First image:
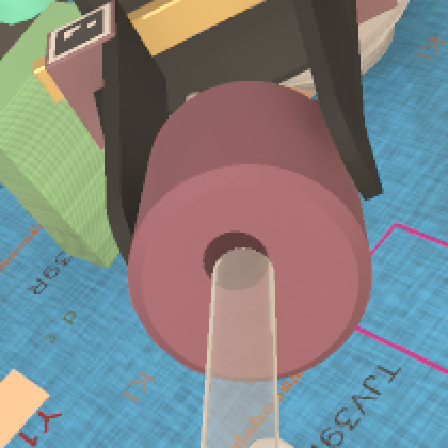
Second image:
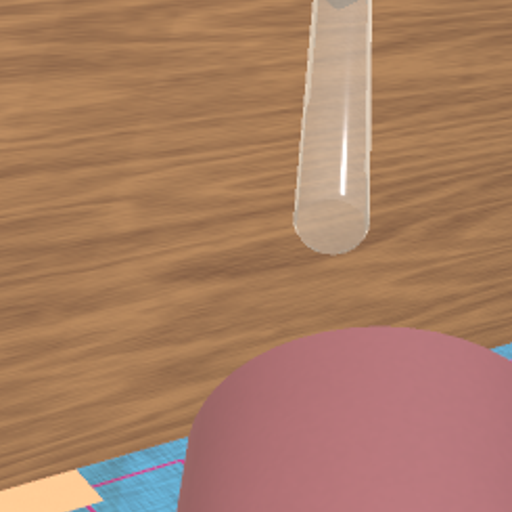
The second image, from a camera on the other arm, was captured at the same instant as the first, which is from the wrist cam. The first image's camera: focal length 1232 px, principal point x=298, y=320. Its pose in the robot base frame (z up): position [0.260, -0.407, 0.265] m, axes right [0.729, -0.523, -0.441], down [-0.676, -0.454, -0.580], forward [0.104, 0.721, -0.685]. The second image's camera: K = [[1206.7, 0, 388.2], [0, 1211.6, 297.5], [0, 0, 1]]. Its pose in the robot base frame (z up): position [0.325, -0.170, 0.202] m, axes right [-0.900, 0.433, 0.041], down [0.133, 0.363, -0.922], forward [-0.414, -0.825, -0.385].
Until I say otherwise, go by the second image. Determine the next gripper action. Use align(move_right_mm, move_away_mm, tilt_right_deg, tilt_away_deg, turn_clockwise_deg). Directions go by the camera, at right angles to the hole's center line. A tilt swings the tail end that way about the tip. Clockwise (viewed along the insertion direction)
align(5.5, 7.1, 0, 0, 0)
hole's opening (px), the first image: x=235, y=261
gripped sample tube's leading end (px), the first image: x=243, y=272
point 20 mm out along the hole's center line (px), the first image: x=233, y=325
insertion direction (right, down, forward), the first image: [-0.03, -0.48, 0.87]
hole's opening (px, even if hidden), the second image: x=380, y=420
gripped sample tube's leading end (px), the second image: x=331, y=227
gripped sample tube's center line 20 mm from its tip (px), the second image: x=336, y=126
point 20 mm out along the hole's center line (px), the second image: x=380, y=287
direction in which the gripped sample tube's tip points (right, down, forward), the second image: [0.01, 0.65, -0.76]
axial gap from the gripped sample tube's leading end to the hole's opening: 21.4 mm
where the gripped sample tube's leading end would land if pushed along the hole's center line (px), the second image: x=324, y=366
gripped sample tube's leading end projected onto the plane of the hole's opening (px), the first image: x=245, y=207
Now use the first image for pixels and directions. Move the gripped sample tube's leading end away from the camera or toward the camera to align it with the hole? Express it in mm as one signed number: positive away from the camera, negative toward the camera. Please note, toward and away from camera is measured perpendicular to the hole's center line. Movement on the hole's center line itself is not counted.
+8.9
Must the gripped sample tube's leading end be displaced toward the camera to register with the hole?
no
